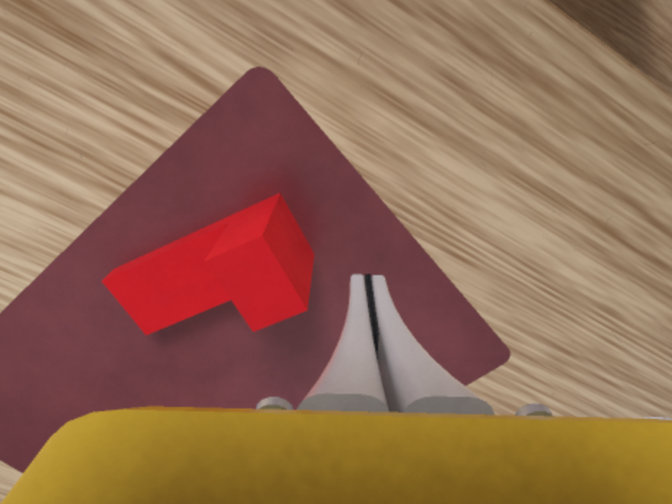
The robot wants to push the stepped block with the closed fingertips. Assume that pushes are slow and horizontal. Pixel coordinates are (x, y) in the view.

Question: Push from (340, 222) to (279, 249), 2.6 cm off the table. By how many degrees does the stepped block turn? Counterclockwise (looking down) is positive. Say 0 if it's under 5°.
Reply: 0
